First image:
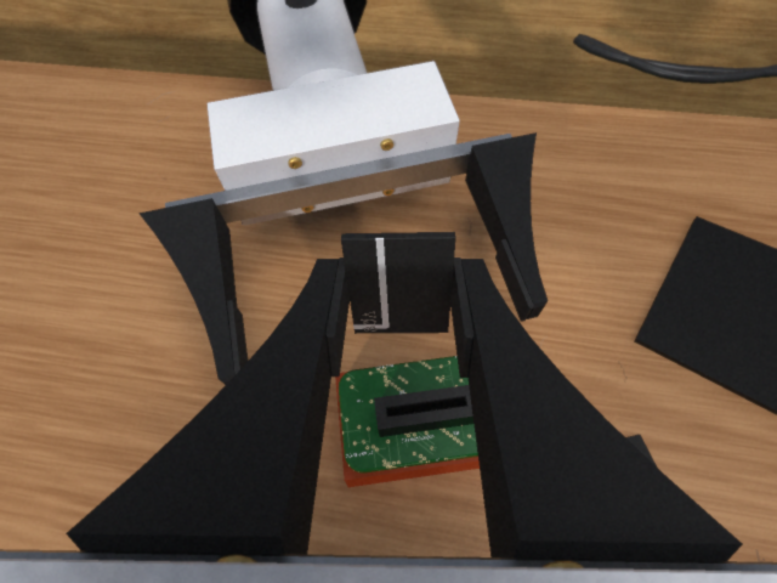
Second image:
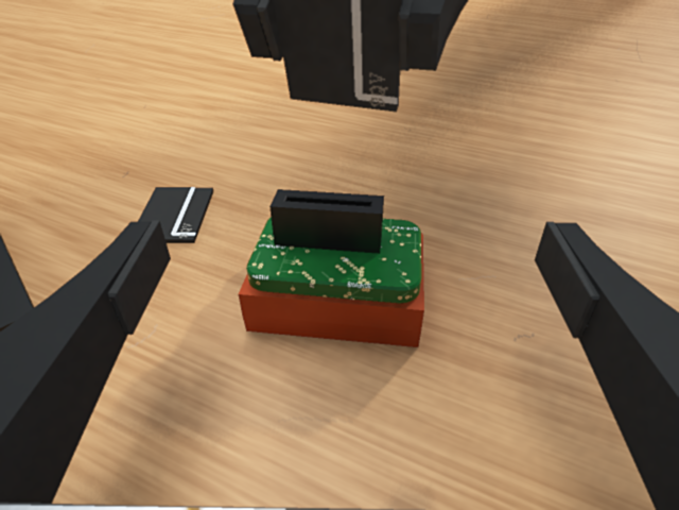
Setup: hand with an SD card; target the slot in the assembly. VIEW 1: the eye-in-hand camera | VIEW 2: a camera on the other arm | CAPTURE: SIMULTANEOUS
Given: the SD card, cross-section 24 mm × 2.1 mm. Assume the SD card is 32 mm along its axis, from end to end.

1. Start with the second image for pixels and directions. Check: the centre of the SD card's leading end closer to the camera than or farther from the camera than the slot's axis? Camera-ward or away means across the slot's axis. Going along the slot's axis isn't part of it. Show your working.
The second image: leading end at (343, 103), slot at (327, 200)
The first image: leading end at (401, 330), slot at (426, 406)
Let g be the gap along the axis, d the offset away from the second image's camera, and s the offset to the right in the second image
s ≈ 4.2 mm
In the second image it looks 21.1 mm out along the axis: 0.85 g + 0.52 d - 0.01 s = 21.1
In the first image it looks 17.1 mm out along the axis: 0.23 g - 0.84 d - 0.49 s = 17.1
Solving: g = 33.3 mm, d = -13.7 mm
Answer: closer
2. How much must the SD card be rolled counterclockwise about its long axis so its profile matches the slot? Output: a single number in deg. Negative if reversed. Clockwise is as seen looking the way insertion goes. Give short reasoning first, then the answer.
Across its leading end, its midline runs from (291, 97) to (397, 109)
Matched to the slot, that would run from (289, 101) to (398, 104)
So it's rolled about 8° clockwise
Answer: 8
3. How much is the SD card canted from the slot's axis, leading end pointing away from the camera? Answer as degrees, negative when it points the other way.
17
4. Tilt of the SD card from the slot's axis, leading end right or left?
right
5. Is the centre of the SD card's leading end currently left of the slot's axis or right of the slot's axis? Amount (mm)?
right, 4.2 mm
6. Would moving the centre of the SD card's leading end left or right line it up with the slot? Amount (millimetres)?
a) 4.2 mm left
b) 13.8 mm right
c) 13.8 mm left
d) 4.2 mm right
a
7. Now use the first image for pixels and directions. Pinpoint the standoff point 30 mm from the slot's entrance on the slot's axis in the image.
(432, 379)
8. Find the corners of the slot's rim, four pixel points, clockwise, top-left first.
(386, 407), (465, 396), (466, 405), (387, 416)
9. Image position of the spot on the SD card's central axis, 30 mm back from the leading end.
(398, 242)
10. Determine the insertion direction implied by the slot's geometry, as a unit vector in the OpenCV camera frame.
[0.02, 0.44, 0.90]
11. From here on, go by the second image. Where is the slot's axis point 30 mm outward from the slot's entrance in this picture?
(325, 95)
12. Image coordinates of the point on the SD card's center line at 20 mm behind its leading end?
(337, 11)
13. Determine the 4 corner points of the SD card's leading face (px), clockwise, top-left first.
(293, 94), (398, 106), (396, 112), (290, 99)
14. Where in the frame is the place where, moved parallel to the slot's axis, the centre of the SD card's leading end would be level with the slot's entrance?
(343, 227)
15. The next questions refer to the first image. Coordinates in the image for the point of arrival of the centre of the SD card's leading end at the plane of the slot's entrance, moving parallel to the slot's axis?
(401, 369)
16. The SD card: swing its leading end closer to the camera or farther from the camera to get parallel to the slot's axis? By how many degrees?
farther, 17°
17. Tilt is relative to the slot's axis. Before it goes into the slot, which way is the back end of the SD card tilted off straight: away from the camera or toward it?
The back end is tilted 17° away from the camera.
